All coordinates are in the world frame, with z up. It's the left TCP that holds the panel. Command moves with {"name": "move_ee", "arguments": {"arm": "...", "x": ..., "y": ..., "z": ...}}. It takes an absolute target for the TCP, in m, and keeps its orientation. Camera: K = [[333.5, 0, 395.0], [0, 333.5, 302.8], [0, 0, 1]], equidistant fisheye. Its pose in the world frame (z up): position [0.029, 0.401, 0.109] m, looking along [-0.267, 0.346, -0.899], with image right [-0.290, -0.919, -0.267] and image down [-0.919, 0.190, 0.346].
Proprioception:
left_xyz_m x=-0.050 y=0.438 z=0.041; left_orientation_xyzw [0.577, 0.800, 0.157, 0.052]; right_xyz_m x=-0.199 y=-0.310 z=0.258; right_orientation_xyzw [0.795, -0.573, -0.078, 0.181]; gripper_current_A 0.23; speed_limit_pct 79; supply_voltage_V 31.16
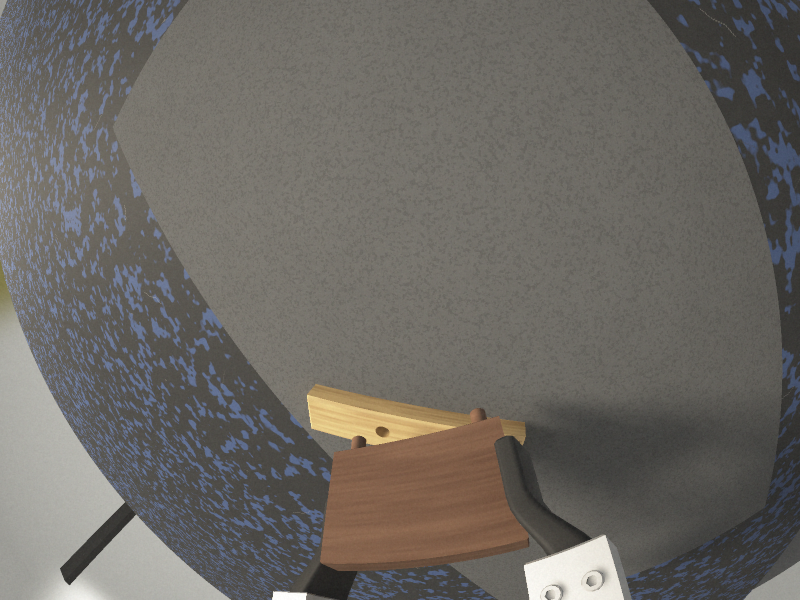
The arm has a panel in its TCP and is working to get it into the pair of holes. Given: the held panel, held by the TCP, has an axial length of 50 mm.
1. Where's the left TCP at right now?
x=-0.050 y=0.438 z=0.041
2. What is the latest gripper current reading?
0.23 A
